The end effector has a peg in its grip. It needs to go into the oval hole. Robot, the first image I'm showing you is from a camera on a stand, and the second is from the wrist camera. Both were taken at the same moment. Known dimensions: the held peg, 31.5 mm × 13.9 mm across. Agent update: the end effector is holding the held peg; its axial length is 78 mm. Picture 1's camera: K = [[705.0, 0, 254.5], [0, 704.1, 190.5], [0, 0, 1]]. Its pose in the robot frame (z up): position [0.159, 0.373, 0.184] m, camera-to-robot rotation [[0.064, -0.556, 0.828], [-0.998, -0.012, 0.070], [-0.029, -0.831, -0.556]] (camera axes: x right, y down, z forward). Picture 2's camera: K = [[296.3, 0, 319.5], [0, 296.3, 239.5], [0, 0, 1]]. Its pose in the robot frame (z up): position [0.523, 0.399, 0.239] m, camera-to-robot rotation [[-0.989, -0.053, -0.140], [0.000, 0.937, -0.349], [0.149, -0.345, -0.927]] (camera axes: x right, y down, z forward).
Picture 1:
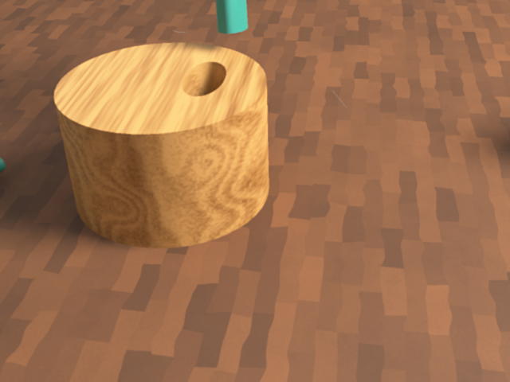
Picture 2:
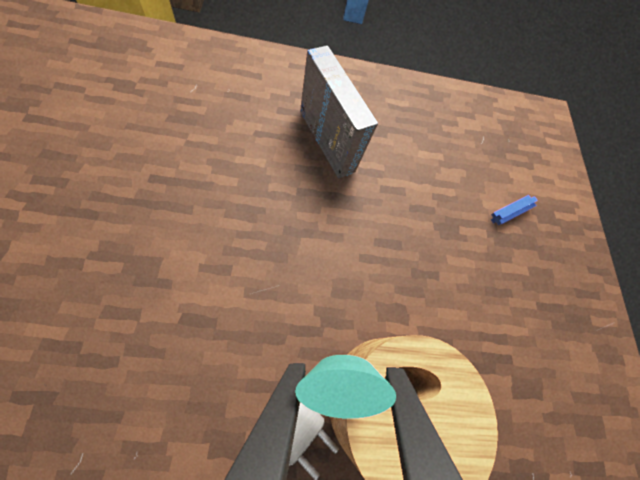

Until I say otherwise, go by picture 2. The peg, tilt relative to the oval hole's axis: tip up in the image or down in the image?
Up

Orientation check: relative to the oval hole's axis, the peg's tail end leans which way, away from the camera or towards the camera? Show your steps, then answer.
Tip at x=345, y=367
50 mm back along its center line: x=345, y=380
If it were straight, that would be at x=373, y=374
The difference has a component of 26.0 px towards the camera
At about 2.43 px/mm, that's 26.0 / 2.43 = 10.7 mm
Its tail end leans asin(10.7 / 50) = 12° that way, so its tip points away from the camera
Answer: Towards

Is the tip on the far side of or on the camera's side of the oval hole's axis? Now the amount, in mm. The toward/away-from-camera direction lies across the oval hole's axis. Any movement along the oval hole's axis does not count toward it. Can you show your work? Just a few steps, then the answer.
Picture 2: tip at x=345, y=367, oval hole at x=413, y=383
Picture 1: tip at x=232, y=29, oval hole at x=204, y=78
Let g be the gap along the axis, d the offset away from picture 2's camera, and s the offset downward in picture 2
s ≈ 0.4 mm
In picture 2 it looks -36.6 mm out along the axis: 0.42 g + 0.91 d = -36.6
In picture 1 it looks 22.4 mm out along the axis: 0.91 g - 0.39 d + 0.15 s = 22.4
Solving: g = 6.1 mm, d = -43.0 mm
Answer: 43.0 mm to the camera's side

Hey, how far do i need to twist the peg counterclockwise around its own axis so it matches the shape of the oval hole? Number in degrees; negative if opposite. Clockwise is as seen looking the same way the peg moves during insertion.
-3
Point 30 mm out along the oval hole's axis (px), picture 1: x=199, y=11
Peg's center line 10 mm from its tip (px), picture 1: x=231, y=7
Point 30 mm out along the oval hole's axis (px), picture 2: x=439, y=389
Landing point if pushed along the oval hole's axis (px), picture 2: x=342, y=367
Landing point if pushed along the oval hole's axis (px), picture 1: x=233, y=41
